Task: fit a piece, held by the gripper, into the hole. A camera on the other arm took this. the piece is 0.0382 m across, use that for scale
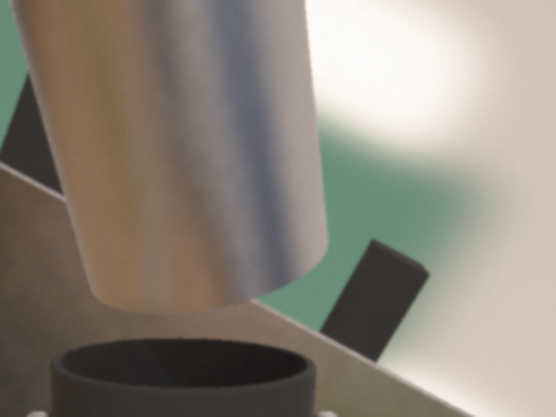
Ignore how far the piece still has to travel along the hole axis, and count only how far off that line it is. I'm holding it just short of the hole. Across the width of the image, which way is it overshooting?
To the right.
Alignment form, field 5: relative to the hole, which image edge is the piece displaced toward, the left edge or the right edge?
Right edge
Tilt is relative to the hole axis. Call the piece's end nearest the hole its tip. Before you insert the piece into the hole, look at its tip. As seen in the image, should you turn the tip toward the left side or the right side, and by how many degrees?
The left side, 11 degrees
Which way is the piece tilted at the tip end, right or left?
Right
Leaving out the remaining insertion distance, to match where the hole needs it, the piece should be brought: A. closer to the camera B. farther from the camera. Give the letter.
A
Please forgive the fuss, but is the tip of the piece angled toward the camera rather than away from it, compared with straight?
No
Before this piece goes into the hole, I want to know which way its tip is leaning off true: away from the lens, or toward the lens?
Away from the lens
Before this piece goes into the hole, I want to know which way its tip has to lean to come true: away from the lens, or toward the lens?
Toward the lens
